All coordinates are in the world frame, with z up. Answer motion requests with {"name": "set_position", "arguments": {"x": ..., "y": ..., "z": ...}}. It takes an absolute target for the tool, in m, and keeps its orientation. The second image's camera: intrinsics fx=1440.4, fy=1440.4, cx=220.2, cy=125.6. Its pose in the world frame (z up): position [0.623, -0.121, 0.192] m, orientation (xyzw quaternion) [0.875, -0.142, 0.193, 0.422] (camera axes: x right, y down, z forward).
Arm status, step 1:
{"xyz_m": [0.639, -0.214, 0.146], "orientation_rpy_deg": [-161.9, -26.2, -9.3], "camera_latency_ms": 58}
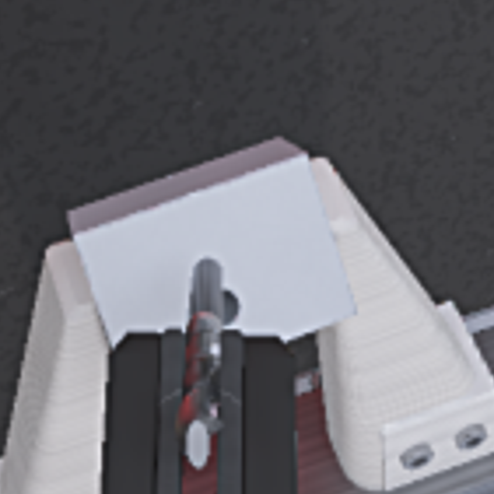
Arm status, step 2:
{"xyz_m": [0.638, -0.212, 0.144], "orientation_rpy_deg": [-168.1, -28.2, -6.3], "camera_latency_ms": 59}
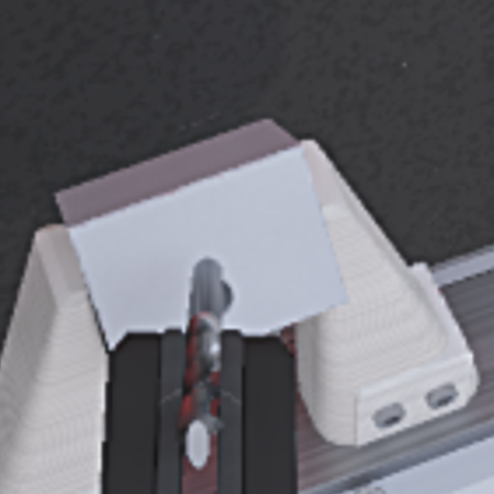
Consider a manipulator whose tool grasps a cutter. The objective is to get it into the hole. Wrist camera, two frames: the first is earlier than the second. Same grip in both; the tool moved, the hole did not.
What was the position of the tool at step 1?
[0.639, -0.214, 0.146]
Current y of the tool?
-0.212
